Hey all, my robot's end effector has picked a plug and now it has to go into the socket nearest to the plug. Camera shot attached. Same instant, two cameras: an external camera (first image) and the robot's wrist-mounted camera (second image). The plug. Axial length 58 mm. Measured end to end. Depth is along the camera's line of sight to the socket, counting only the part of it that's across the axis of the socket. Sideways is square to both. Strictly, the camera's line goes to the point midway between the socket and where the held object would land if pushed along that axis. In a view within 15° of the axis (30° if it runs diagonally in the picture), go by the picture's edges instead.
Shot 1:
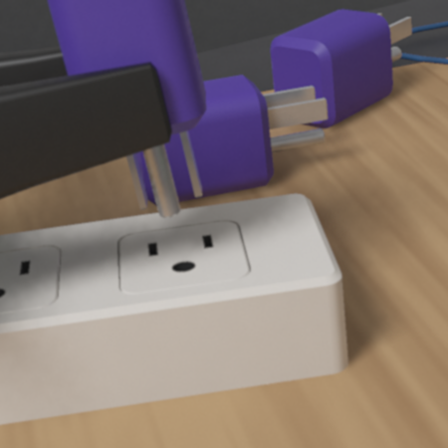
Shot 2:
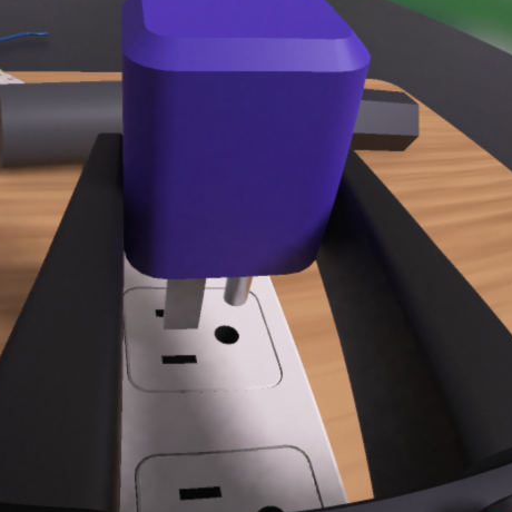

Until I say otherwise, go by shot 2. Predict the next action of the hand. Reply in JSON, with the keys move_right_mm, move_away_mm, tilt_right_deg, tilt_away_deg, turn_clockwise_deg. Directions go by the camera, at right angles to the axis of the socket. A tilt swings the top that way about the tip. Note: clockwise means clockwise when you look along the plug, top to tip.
{"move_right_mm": 1.1, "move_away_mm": 1.3, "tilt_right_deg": 4, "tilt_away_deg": 8, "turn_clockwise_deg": -3}
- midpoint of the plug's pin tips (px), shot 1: (171, 206)
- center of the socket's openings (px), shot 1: (181, 255)
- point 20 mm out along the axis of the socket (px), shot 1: (170, 173)
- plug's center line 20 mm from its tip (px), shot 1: (149, 121)
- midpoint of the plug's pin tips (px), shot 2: (204, 299)
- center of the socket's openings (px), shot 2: (199, 335)
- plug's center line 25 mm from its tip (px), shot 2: (219, 202)
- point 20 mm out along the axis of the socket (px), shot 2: (221, 264)
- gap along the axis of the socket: 11.6 mm
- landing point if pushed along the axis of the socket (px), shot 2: (193, 338)
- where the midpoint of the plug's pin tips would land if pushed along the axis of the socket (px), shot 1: (177, 252)
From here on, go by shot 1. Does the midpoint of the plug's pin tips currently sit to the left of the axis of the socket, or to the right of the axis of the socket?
left
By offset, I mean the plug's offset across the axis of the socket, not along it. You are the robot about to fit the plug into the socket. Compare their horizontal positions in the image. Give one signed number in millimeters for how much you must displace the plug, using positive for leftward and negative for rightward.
-0.8 mm
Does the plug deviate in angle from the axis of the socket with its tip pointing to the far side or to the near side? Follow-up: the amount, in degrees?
near side, 7 deg
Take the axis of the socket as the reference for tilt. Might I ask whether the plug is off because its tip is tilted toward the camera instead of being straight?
Yes
